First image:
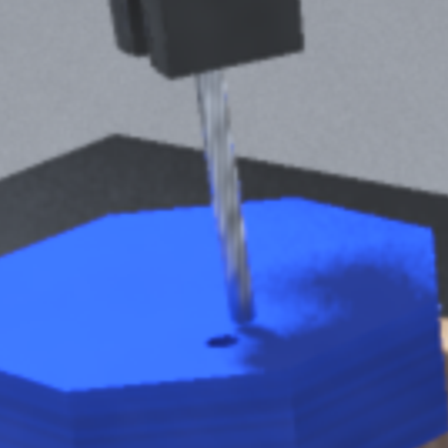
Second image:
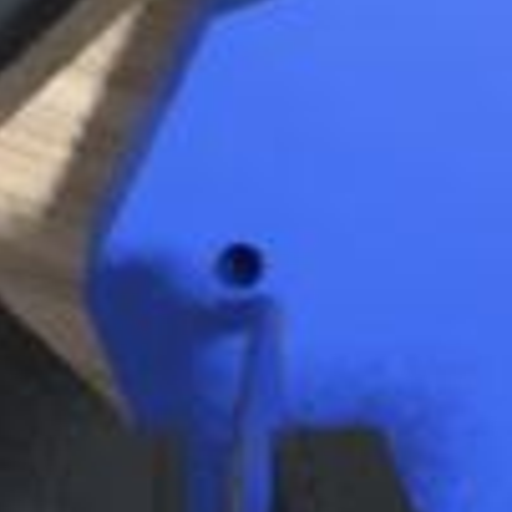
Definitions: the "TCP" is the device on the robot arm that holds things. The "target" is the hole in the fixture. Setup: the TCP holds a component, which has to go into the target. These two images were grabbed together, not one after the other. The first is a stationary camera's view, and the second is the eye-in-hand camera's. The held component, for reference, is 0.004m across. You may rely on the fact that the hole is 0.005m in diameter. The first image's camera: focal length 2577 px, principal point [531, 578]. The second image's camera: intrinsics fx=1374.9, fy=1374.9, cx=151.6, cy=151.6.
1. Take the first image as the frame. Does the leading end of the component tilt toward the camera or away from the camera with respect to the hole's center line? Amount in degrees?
Away, 7°

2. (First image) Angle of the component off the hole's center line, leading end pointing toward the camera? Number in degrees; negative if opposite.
-7

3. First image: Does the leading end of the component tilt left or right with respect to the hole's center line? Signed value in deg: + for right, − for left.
0

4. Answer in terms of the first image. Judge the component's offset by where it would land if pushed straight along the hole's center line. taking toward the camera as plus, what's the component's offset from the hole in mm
-4.3 mm

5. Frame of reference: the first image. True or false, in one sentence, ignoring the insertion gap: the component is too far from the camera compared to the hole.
True, it is too far from the camera.

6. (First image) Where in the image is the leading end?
[243, 317]

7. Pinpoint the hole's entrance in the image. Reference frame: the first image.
[222, 341]

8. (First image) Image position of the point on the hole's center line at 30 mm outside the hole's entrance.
[195, 142]

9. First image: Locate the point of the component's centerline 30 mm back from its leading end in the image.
[216, 128]

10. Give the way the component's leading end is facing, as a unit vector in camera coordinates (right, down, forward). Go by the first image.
[0.06, 0.82, 0.56]

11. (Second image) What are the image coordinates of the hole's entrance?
[239, 266]

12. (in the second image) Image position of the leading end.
[269, 316]

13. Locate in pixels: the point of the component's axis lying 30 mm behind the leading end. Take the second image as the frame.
[254, 463]

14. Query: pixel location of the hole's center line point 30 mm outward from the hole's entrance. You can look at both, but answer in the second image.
[261, 417]

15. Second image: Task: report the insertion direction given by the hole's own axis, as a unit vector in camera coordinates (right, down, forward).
[0.00, -0.32, 0.95]

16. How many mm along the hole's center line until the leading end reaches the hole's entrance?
1.7 mm

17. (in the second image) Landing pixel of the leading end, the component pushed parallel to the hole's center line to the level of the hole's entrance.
[268, 309]

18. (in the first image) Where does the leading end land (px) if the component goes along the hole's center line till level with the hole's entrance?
[244, 328]

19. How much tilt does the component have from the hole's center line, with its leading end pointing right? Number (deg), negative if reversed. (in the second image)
+6

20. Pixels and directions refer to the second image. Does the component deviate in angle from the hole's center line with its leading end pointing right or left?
Right

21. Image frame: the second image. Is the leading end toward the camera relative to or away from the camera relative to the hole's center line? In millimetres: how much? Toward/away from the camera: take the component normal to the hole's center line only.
Away, 5.1 mm
